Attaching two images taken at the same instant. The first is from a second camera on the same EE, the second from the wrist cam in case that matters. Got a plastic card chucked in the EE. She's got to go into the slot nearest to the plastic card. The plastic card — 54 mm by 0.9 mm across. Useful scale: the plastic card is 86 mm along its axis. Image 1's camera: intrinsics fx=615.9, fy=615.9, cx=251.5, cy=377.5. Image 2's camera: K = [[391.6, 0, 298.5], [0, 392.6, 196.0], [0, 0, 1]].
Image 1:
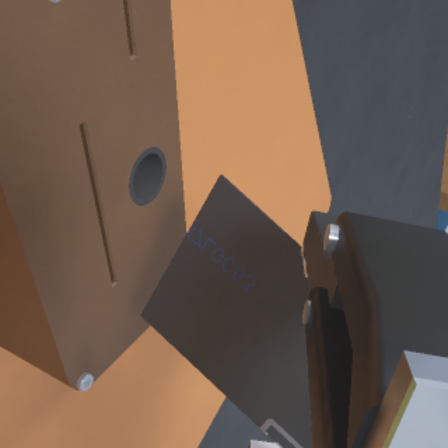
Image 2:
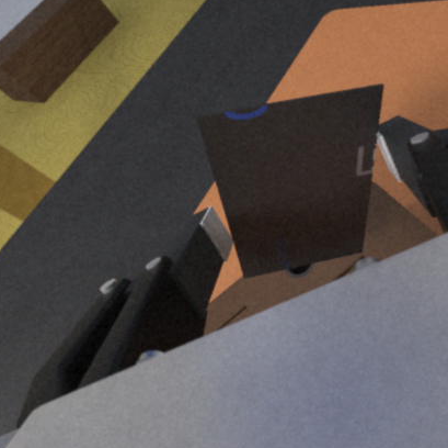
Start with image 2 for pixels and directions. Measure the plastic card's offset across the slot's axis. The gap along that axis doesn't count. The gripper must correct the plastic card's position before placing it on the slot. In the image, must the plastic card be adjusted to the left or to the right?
To the left
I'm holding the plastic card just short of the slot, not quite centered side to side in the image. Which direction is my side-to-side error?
Rightward.
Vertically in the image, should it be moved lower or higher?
Lower
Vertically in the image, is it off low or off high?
High
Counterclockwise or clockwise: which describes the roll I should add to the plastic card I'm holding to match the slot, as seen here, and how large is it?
Counterclockwise, 18.7°.
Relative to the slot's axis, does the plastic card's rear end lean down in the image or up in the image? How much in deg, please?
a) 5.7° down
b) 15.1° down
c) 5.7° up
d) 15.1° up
c
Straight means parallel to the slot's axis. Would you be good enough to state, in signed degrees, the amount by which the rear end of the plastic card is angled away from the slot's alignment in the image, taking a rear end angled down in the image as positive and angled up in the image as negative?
-5.7°
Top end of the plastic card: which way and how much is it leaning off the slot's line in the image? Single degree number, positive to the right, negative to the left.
19.9°
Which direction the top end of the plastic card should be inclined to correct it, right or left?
It should be inclined to the left.
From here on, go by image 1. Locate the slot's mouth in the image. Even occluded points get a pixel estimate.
[100, 214]
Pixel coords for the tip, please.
[176, 251]
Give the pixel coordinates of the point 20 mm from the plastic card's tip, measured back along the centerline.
[228, 300]
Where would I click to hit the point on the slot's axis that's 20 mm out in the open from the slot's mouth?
[156, 239]
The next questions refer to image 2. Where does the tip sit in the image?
[304, 264]
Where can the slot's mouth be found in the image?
[321, 291]
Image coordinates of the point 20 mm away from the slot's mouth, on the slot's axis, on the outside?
[306, 275]
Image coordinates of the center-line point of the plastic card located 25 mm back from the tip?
[301, 230]
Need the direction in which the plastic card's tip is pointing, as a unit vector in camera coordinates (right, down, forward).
[0.05, 0.67, 0.74]
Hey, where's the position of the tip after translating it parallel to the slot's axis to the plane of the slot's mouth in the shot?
[324, 286]
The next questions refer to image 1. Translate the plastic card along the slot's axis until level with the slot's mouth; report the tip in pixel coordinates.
[104, 218]
